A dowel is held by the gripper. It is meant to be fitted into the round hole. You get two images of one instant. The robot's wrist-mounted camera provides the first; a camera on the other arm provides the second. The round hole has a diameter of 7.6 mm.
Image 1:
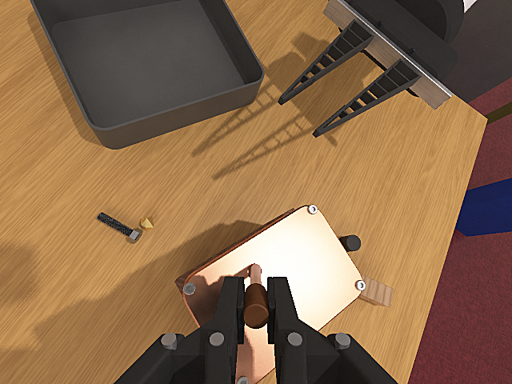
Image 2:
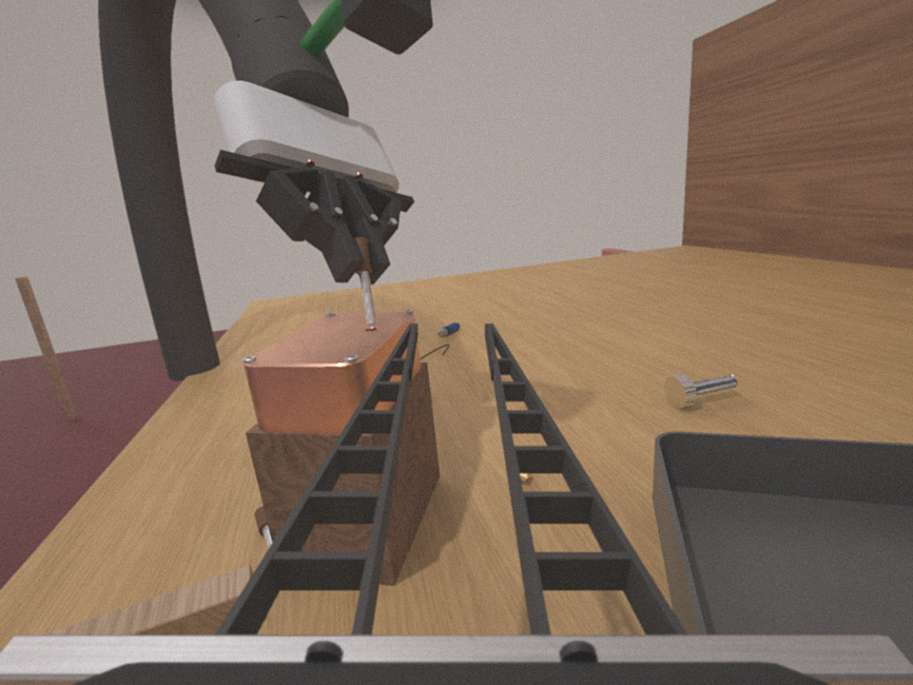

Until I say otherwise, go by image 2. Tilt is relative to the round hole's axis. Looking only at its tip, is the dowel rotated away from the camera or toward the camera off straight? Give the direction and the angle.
Toward the camera, 24.5°
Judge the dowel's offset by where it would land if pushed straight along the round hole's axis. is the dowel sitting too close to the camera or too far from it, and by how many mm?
too close to the camera, 1.2 mm
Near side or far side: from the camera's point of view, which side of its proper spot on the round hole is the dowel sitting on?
Near side
